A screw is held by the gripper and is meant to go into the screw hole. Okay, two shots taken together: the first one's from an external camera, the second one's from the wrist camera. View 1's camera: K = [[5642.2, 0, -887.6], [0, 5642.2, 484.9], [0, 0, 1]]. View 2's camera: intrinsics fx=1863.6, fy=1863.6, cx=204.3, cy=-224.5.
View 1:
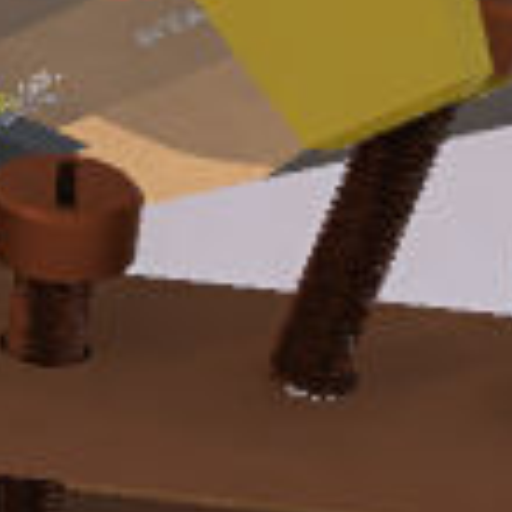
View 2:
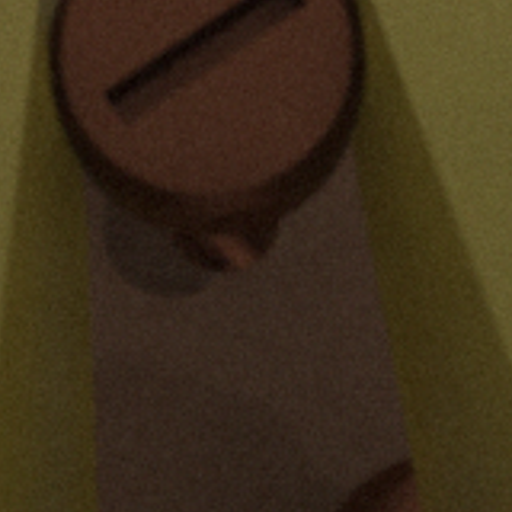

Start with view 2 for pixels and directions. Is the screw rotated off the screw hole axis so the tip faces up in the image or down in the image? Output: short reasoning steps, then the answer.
Tip at [223, 216]
30 mm back along its center line: [212, 115]
If it were straight, that would be at [346, 184]
The difference has a component of 69.2 px up in the image
At about 19.02 px/mm, that's 69.2 / 19.02 = 3.6 mm
Its back end leans asin(3.6 / 30) = 7° that way, so its tip points down in the image
Answer: Down

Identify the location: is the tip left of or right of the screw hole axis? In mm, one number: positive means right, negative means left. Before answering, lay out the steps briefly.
Tip at [223, 216], screw hole at [168, 227]
Gap along the axis ≈ 1.1 mm
Pushed straight in, it lands at [219, 216]
Its miss has a component of 50.7 px right
Scale that way ≈ 14.26 px/mm
Offset = 50.7 / 14.26 = 3.6 mm
Answer: 3.6

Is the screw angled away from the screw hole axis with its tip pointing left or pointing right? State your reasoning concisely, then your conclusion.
Tip at [223, 216]
30 mm back along its center line: [212, 115]
If it were straight, that would be at [346, 184]
The difference has a component of 127.8 px left
At about 18.16 px/mm, that's 127.8 / 18.16 = 7.0 mm
Its back end leans asin(7.0 / 30) = 13° that way, so its tip points right
Answer: Right
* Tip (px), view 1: [299, 379]
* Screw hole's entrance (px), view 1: [311, 374]
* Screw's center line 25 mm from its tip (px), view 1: [395, 152]
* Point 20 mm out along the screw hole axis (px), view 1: [340, 194]
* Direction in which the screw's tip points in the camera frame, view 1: [-0.28, 0.87, 0.40]
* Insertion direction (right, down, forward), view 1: [-0.04, 0.86, 0.50]
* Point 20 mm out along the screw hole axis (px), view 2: [234, 210]
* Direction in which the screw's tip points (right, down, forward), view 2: [0.03, 0.40, 0.92]
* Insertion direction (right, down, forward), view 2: [-0.21, 0.28, 0.94]
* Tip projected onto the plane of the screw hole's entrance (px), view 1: [298, 389]
